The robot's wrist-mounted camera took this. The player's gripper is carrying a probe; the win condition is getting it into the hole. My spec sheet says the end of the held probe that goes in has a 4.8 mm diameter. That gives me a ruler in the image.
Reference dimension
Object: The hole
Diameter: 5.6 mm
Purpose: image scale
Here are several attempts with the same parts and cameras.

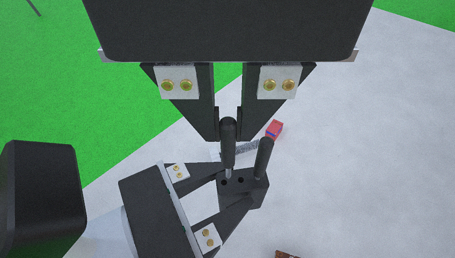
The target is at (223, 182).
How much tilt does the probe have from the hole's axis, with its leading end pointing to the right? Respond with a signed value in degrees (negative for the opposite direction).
0
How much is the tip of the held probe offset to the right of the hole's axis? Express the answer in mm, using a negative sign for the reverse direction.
4
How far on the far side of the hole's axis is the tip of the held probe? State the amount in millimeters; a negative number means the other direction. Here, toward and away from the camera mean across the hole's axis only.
0
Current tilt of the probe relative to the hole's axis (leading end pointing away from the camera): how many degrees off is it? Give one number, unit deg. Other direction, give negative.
0
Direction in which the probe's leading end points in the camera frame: [0.01, 0.58, 0.81]

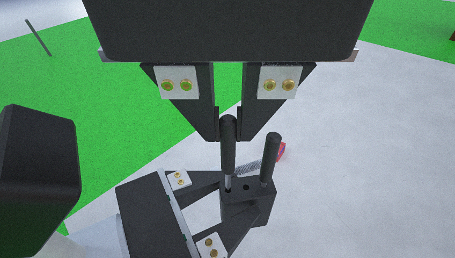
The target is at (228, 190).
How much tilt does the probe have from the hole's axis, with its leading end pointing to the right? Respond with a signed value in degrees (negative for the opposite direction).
0
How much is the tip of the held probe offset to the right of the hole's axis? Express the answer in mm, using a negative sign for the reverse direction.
0
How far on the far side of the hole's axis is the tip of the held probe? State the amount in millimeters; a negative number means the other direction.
0
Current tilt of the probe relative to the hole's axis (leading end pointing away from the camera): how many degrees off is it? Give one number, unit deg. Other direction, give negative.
0
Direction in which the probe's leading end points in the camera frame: [0.00, 0.70, 0.71]

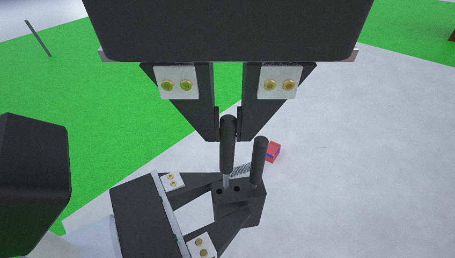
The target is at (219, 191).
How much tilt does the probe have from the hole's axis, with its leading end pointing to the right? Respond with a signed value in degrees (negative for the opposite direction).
-2
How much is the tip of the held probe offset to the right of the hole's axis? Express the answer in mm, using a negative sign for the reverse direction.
5
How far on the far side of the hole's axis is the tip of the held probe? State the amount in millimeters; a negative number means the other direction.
-2
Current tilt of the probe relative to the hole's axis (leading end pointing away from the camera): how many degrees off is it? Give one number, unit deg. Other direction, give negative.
0
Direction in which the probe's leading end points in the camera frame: [-0.03, 0.70, 0.72]

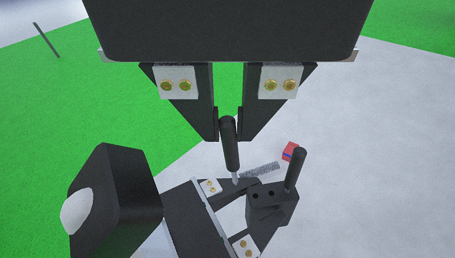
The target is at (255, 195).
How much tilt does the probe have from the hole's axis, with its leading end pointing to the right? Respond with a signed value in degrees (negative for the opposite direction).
3
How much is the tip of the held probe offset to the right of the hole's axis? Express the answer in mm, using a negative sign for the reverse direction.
-18
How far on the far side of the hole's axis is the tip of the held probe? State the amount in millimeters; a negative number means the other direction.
-4
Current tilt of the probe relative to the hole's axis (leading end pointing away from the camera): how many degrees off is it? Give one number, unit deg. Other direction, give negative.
3
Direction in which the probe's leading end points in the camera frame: [0.09, 0.65, 0.75]

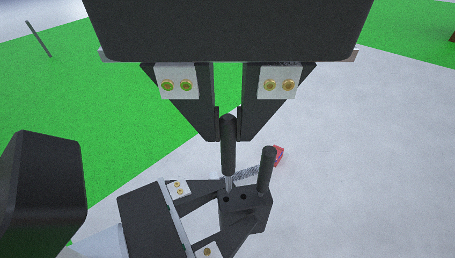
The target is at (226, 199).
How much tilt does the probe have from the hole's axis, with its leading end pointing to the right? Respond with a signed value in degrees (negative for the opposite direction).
0
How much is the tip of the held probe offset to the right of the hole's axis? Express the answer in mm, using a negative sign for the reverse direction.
2
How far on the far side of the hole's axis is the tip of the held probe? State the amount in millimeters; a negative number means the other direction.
0
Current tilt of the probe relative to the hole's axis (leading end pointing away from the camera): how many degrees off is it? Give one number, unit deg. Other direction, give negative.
-3
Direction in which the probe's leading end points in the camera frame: [0.01, 0.74, 0.68]

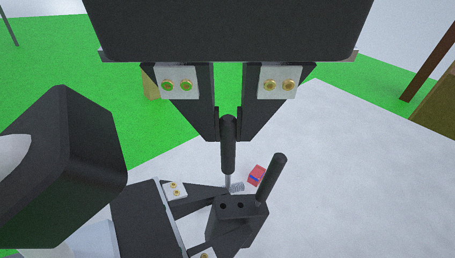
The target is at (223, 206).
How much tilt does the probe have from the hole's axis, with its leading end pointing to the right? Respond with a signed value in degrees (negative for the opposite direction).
9
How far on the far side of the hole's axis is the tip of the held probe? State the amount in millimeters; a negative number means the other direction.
8
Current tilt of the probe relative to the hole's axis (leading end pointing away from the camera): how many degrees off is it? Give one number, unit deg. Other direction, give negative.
9
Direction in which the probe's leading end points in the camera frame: [0.00, 0.70, 0.71]

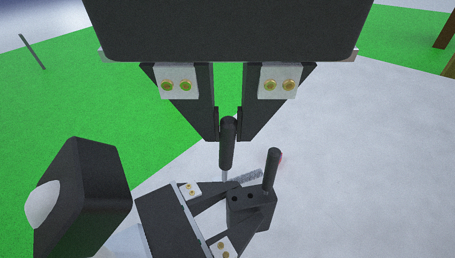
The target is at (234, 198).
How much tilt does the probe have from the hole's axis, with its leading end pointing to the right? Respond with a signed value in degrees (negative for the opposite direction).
-3
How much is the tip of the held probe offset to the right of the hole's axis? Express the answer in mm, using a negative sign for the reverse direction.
-10
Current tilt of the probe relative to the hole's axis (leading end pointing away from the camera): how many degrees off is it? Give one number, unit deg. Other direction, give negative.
8
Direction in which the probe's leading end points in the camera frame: [-0.05, 0.62, 0.78]

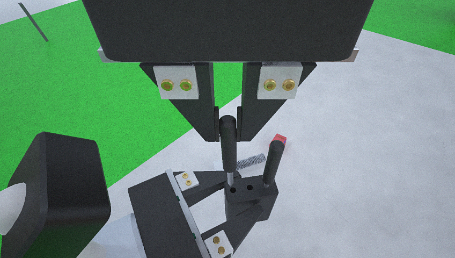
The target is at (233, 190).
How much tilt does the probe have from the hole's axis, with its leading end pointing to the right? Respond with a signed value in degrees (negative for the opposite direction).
2
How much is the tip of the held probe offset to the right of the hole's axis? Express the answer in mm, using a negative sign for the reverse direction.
-2
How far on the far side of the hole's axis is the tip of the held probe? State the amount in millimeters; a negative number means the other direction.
-2
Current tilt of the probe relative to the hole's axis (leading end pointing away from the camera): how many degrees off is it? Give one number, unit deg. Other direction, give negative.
-1
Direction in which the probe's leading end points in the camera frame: [0.03, 0.66, 0.75]
